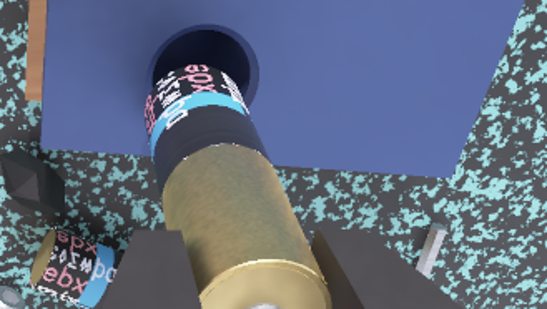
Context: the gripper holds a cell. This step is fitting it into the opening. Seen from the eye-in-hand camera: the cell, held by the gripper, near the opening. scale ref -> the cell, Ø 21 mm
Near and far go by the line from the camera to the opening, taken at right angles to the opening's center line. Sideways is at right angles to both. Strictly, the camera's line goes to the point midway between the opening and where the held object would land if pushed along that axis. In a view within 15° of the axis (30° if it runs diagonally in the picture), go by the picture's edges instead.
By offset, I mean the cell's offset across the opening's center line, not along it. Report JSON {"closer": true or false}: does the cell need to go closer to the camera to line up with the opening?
{"closer": true}

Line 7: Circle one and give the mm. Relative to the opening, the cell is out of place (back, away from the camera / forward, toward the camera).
Back, away from the camera, 3 mm

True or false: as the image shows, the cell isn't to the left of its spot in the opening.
False

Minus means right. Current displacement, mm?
4 mm

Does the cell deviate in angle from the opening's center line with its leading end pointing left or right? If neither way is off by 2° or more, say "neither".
neither

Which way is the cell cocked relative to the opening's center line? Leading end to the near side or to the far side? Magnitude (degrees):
1° to the near side
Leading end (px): x=192, y=112
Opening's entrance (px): x=202, y=82
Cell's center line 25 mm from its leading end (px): x=211, y=168
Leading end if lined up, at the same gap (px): x=206, y=91
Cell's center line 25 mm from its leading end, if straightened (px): x=212, y=165
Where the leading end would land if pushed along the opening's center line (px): x=189, y=102
